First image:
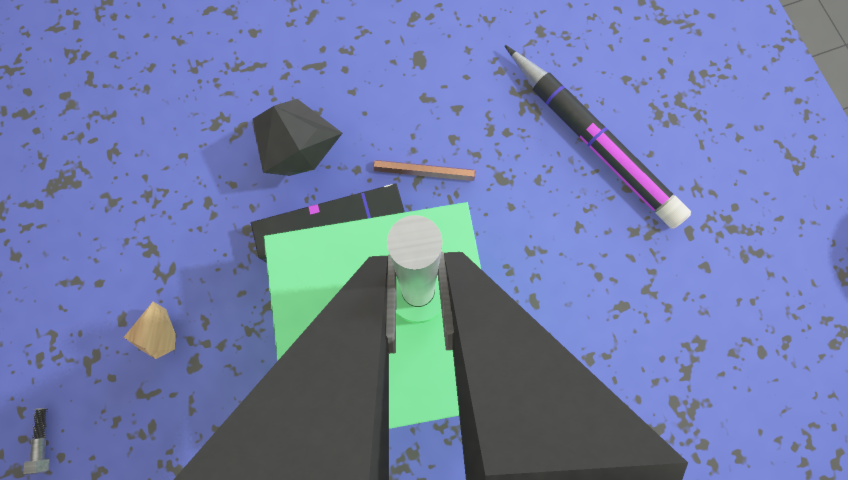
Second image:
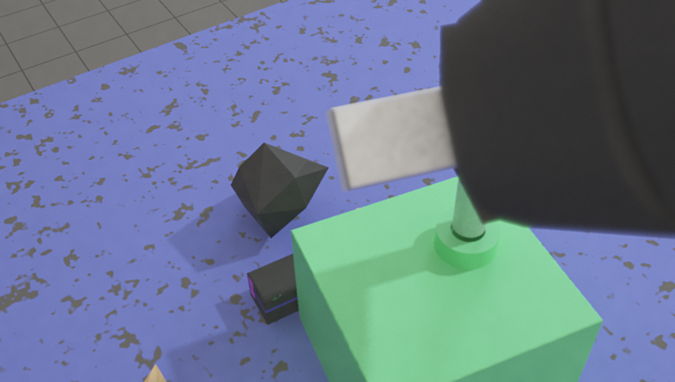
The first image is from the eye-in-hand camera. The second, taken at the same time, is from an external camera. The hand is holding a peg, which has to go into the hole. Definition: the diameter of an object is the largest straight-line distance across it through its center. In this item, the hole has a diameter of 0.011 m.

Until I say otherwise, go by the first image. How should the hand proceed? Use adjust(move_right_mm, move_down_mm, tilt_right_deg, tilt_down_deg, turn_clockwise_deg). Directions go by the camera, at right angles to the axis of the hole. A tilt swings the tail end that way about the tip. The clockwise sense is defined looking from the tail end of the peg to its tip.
adjust(0.0, -0.2, 0, 0, 0)
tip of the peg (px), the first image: [418, 289]
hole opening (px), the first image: [418, 290]
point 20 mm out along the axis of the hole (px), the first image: [417, 281]
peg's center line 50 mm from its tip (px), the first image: [416, 262]
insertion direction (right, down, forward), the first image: [-0.02, 0.23, 0.97]
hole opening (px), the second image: [468, 228]
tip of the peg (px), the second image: [468, 224]
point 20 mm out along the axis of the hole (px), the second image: [475, 183]
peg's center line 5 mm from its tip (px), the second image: [470, 213]
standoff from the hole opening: 2.2 mm
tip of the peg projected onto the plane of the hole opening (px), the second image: [468, 229]
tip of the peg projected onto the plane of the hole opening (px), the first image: [418, 290]
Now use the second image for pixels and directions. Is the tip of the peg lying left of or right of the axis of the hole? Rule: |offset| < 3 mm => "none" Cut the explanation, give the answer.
none
